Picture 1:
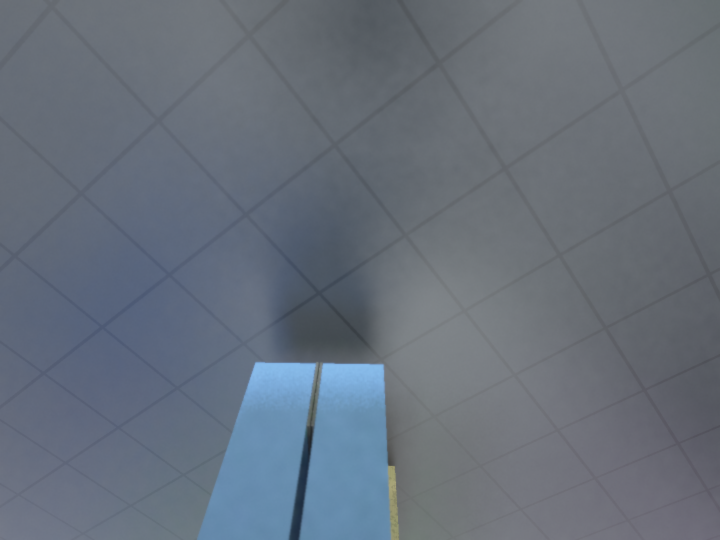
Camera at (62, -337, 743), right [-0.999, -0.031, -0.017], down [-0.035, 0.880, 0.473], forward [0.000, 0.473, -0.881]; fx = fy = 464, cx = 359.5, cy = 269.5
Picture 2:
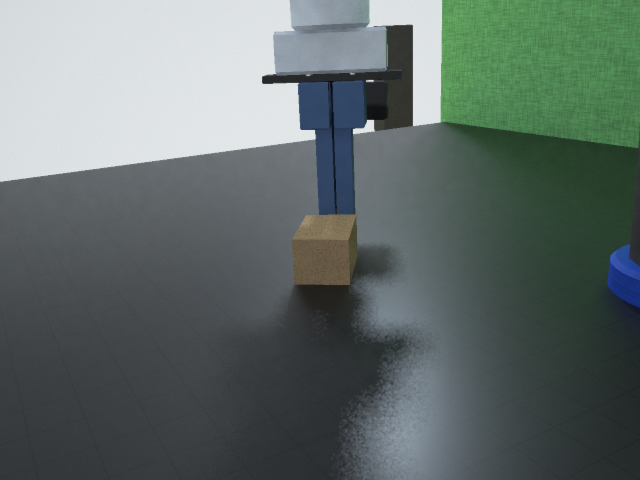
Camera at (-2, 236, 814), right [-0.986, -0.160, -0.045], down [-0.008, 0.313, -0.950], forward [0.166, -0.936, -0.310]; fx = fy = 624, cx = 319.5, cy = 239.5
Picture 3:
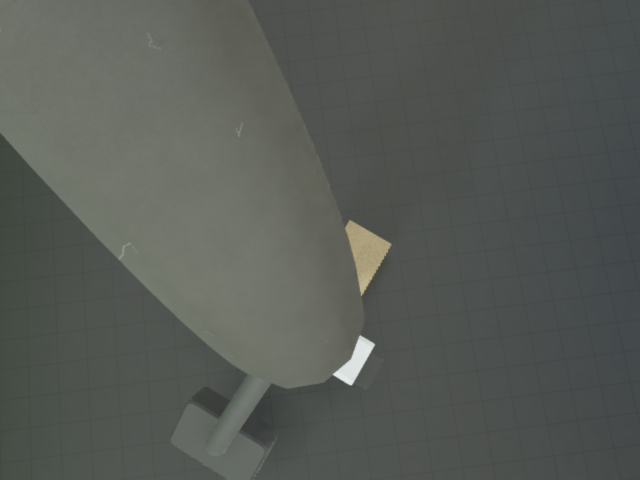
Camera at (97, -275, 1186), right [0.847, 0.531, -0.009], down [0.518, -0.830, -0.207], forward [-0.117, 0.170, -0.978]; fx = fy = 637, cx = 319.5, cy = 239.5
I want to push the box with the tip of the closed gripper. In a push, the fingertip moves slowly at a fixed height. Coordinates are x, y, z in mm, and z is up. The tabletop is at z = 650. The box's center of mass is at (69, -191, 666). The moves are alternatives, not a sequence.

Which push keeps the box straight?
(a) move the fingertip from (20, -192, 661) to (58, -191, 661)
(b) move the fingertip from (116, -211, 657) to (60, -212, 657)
(a)
